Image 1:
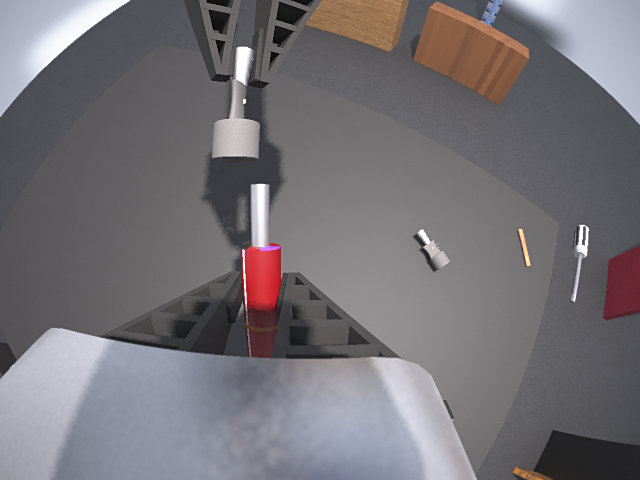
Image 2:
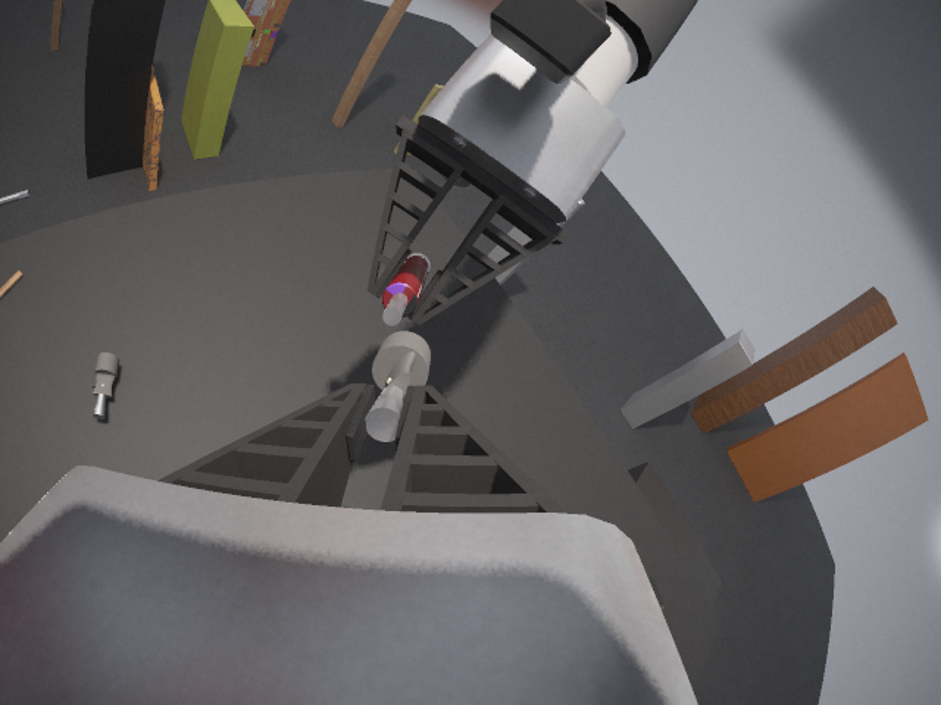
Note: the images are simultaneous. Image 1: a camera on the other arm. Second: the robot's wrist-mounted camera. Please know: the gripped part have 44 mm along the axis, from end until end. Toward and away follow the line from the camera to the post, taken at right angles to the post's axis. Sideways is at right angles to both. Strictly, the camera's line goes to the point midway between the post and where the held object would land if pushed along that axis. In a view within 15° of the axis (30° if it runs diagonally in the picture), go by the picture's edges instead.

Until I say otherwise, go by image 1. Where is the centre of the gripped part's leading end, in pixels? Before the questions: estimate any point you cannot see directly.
[235, 159]
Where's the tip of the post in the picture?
[260, 184]
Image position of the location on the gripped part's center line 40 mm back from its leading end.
[241, 61]
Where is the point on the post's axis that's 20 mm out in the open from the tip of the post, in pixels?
[261, 127]
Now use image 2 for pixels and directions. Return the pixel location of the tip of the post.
[391, 316]
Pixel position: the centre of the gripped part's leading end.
[405, 355]
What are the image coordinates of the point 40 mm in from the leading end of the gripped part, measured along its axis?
[386, 416]
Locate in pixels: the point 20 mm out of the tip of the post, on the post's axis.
[382, 336]
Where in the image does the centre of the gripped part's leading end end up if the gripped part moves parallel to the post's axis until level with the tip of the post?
[408, 345]
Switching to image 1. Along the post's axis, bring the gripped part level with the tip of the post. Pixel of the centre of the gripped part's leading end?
[234, 185]
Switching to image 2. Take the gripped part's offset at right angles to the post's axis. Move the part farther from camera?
No
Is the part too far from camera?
Yes
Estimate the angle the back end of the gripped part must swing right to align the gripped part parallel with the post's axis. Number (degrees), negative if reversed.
0
